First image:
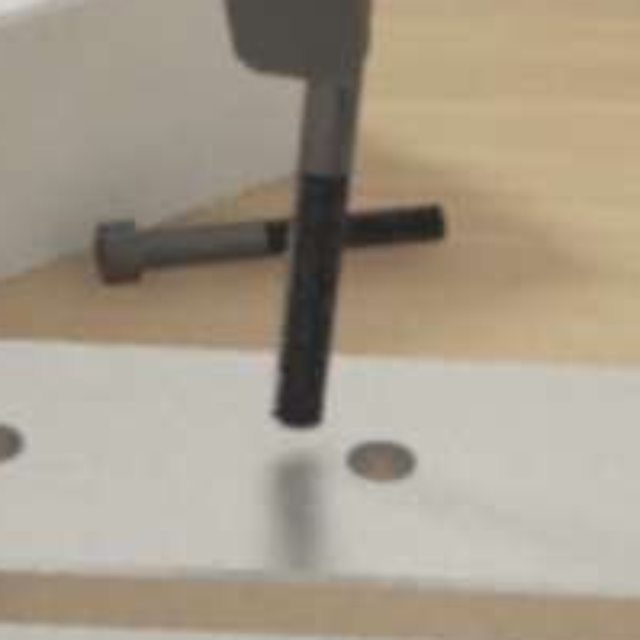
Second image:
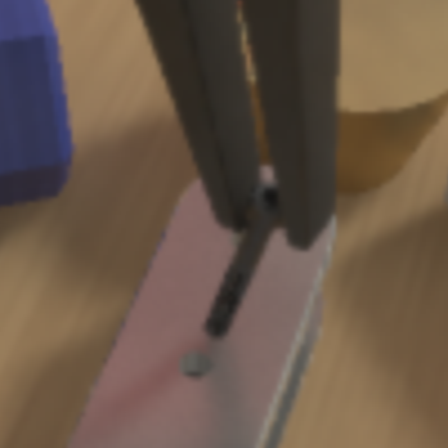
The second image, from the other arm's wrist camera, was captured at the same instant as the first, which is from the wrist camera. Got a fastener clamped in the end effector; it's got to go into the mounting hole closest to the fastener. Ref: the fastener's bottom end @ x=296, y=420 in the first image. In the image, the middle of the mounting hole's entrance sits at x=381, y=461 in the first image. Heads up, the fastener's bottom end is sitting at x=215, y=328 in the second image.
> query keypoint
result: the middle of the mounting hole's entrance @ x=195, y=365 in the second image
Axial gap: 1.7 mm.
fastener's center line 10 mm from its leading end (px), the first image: x=316, y=239
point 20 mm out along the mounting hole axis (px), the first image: x=404, y=121
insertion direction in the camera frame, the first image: [-0.06, 0.75, 0.66]
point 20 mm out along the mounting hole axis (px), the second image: x=200, y=248
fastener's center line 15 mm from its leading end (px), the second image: x=247, y=257
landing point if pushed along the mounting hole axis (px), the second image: x=215, y=337
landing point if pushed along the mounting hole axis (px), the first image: x=295, y=446
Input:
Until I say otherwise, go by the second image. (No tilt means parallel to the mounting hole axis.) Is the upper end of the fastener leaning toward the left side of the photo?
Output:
No
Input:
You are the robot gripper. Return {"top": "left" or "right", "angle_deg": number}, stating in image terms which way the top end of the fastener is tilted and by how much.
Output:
{"top": "right", "angle_deg": 11}
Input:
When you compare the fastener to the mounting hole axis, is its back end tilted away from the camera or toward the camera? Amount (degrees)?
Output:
7 degrees toward
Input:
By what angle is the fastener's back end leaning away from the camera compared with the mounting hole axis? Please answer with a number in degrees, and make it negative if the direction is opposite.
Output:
-7
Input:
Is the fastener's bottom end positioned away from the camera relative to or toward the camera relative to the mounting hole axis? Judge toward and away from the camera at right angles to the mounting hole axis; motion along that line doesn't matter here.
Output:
away
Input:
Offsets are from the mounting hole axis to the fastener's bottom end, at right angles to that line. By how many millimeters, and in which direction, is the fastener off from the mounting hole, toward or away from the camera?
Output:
4.2 mm away from the camera
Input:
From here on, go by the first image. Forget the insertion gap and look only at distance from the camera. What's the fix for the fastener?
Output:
Move it toward the camera.
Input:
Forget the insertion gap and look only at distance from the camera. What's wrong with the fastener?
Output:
Too far from the camera.
